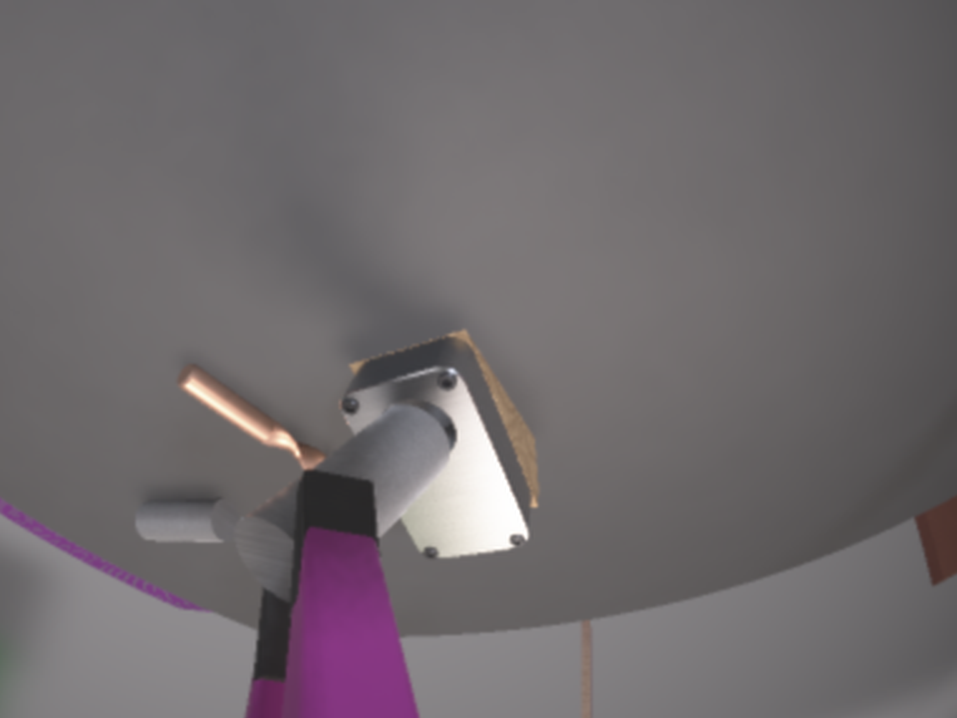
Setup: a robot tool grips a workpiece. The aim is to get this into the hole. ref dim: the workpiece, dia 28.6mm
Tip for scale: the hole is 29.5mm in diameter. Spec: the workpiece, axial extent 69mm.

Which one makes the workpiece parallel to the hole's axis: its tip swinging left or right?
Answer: left
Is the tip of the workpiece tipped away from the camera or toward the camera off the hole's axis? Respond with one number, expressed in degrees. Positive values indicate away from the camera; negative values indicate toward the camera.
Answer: 1
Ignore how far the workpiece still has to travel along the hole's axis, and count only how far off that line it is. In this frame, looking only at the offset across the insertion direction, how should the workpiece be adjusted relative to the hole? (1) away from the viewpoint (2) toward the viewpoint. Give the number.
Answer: 1
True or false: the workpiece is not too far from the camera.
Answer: True
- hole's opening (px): (417,432)
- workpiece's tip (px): (412,442)
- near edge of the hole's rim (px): (427,401)
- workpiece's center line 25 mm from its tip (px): (371,480)
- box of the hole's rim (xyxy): [377, 399, 457, 462]
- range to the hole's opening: 21.0 cm
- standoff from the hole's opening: 13 mm
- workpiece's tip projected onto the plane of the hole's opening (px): (420,420)
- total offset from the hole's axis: 6 mm
